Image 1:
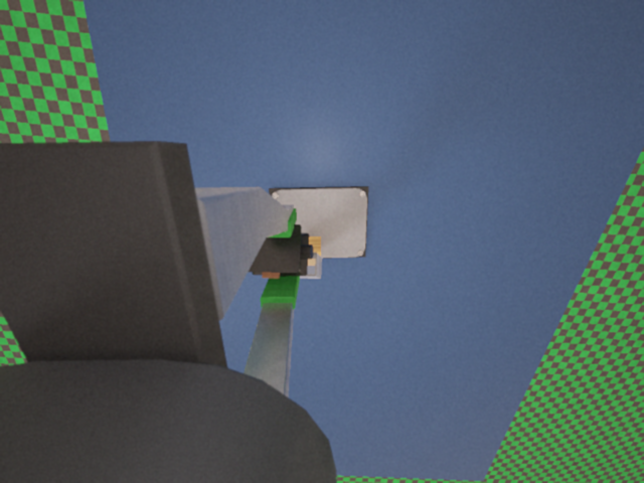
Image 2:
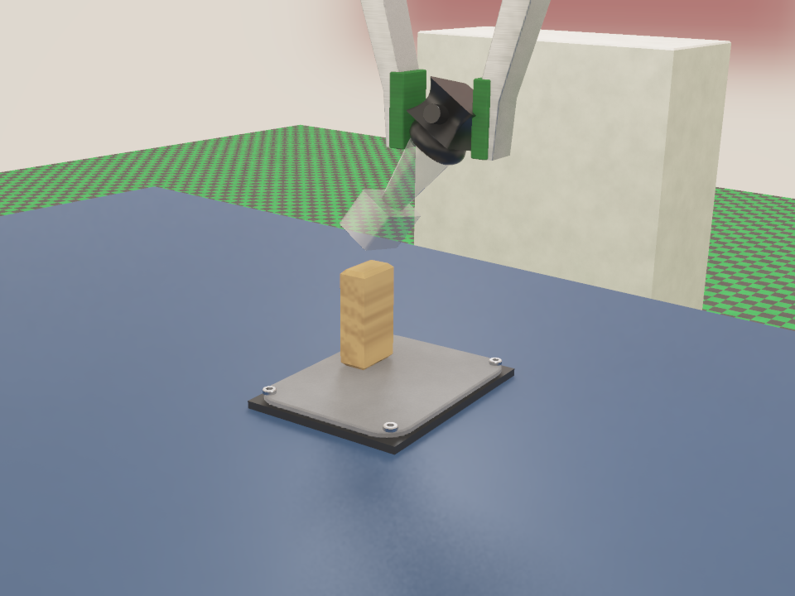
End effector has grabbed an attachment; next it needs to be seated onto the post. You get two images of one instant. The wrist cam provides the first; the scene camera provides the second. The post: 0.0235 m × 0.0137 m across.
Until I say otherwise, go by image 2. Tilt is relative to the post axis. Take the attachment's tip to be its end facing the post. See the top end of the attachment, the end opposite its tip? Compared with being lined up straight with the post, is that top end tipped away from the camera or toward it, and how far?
Toward the camera, 12 degrees.

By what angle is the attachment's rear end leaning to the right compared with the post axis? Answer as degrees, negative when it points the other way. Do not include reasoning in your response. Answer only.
33

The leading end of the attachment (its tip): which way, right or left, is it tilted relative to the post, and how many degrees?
Left, 33°
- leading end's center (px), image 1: [305, 267]
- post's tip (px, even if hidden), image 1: [308, 259]
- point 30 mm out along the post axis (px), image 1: [306, 275]
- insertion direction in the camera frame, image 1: [-0.01, -0.33, 0.94]
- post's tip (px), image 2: [367, 266]
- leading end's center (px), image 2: [368, 236]
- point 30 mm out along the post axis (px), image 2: [367, 202]
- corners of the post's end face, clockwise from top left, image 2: [346, 269], [370, 259], [388, 263], [363, 272]
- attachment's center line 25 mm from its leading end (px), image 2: [398, 194]
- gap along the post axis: 13.7 mm
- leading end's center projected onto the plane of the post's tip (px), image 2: [368, 264]
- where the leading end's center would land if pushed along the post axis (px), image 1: [305, 260]
